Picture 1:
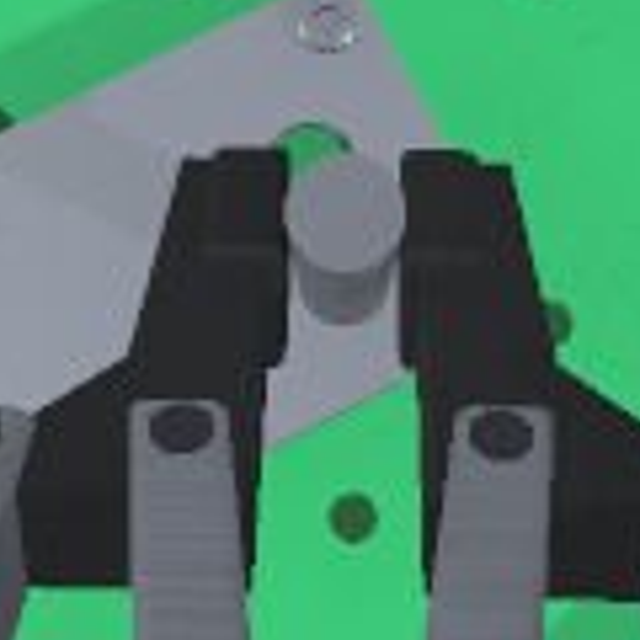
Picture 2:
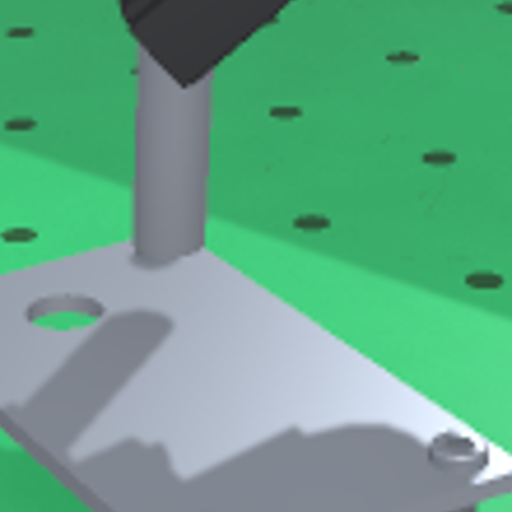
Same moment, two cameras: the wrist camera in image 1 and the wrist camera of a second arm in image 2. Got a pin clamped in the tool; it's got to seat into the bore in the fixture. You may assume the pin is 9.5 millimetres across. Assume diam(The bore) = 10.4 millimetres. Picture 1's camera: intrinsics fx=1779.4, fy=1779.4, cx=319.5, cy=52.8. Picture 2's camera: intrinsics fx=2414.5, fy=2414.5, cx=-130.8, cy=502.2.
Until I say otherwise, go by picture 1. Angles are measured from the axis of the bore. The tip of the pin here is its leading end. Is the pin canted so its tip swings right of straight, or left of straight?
Left

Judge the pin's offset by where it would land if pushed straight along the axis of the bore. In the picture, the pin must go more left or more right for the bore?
More left

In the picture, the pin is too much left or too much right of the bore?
Too much right

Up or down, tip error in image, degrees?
Up 3°

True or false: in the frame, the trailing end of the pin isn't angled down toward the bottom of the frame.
False

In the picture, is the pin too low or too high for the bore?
It's too low in the picture.

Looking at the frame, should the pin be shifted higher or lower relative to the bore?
Higher
